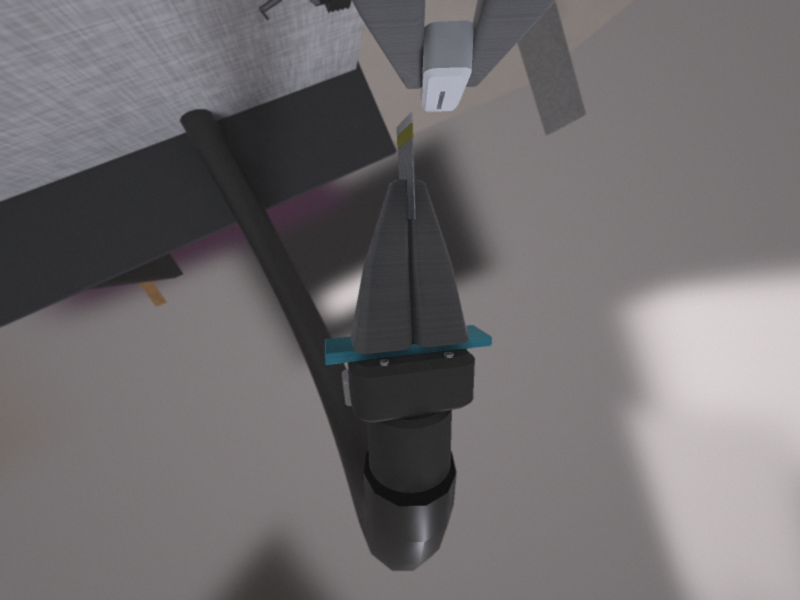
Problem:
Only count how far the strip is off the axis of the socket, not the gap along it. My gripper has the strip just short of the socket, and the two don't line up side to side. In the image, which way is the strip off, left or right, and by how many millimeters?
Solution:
Left, 16.9 mm
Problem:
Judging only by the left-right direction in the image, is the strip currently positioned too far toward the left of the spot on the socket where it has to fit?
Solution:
Yes
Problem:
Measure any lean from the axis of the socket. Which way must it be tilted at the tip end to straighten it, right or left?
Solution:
right
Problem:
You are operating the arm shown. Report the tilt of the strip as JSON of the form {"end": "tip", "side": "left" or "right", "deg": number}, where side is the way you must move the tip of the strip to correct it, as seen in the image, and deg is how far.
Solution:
{"end": "tip", "side": "right", "deg": 2}
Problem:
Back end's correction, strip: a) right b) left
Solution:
b
